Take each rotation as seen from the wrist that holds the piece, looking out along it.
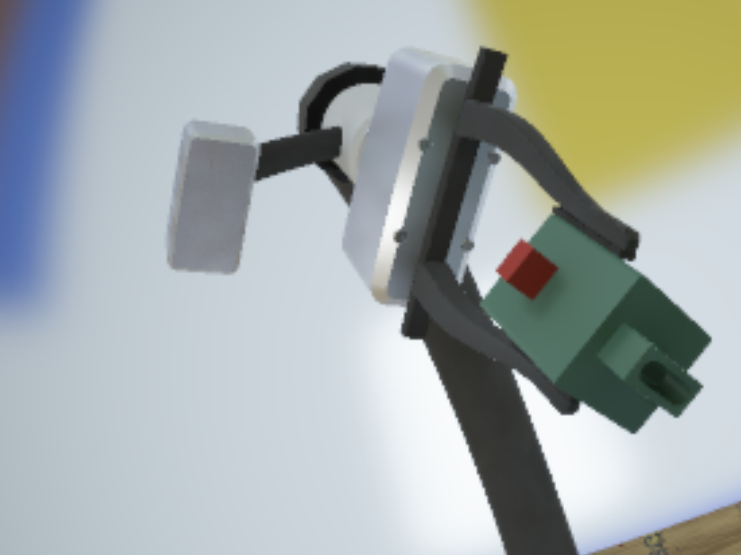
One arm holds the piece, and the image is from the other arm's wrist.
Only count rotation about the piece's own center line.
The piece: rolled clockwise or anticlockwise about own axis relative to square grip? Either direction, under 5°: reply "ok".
Anticlockwise
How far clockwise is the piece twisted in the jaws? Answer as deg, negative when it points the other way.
-25
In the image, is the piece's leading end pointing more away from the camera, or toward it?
Toward
